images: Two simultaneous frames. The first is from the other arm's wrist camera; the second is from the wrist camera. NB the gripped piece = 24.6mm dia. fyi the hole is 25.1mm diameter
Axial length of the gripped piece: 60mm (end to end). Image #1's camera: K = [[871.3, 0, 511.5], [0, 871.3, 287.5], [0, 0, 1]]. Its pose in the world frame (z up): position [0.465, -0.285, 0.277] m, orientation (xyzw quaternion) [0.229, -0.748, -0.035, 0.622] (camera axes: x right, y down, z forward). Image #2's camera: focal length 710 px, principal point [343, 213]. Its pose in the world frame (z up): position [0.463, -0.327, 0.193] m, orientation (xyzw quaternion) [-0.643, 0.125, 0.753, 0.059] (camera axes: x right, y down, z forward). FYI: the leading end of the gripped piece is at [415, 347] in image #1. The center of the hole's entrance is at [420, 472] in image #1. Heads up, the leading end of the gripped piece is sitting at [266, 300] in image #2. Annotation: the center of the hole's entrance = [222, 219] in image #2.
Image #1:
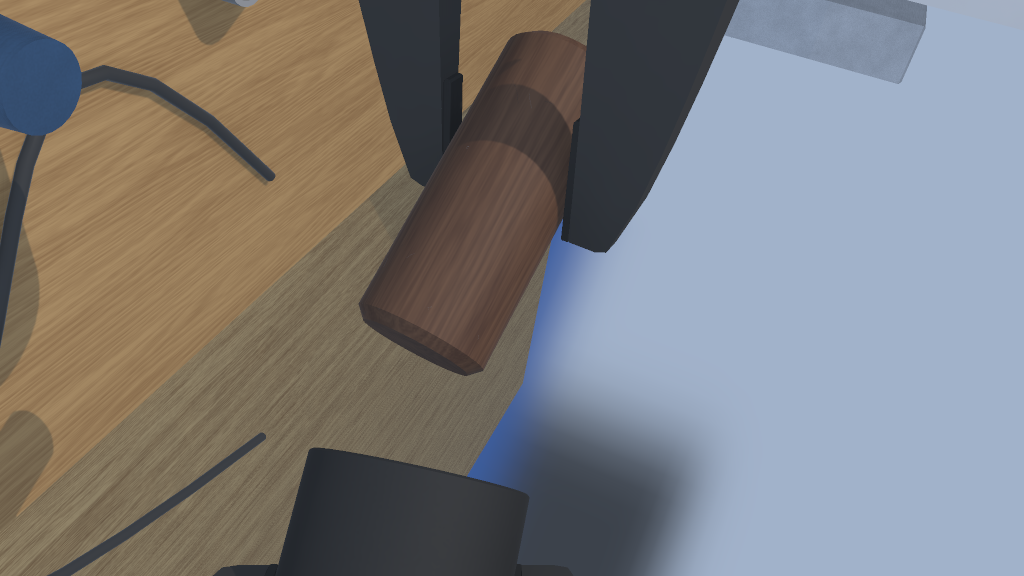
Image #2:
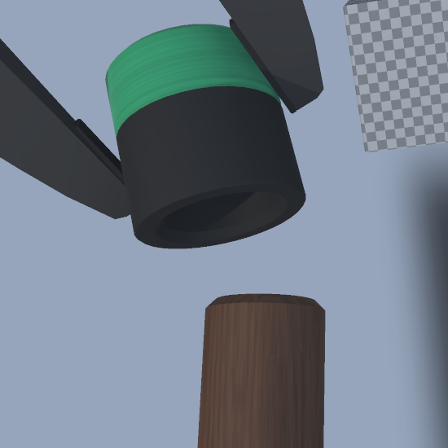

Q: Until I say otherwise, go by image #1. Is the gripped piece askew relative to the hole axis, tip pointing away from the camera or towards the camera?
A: Away

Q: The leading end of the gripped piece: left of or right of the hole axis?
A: Left

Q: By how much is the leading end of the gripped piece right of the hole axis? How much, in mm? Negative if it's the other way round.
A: -5.7

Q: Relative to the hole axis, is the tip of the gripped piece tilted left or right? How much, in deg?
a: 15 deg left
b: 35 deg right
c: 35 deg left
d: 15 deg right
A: a

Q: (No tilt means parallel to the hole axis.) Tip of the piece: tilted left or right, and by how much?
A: Left by 15°
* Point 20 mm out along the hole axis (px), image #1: [446, 358]
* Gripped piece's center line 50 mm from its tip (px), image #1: [544, 112]
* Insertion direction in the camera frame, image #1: [-0.20, 0.94, -0.27]
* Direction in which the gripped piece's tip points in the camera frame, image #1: [-0.46, 0.86, -0.21]
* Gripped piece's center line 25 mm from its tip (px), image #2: [261, 426]
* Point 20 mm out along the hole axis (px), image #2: [242, 306]
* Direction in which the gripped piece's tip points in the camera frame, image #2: [0.01, -0.97, 0.25]
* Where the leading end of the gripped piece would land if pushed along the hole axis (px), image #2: [244, 209]
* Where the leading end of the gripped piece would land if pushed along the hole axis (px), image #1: [387, 465]

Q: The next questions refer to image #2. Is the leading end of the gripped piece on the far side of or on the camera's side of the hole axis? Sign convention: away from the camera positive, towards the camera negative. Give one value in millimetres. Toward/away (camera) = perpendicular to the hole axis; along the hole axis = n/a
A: -2.8

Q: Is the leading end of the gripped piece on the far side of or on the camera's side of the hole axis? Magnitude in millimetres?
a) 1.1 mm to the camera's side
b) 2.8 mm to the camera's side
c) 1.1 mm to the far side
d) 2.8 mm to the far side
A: b

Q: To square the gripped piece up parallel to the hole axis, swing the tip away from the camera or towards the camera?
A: Away
